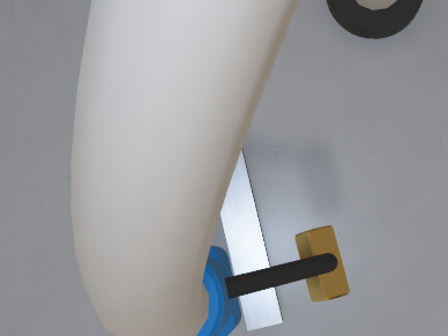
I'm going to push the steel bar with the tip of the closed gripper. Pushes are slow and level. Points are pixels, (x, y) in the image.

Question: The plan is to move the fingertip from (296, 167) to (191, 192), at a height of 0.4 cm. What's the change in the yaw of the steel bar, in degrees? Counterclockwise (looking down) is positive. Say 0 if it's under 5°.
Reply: 37
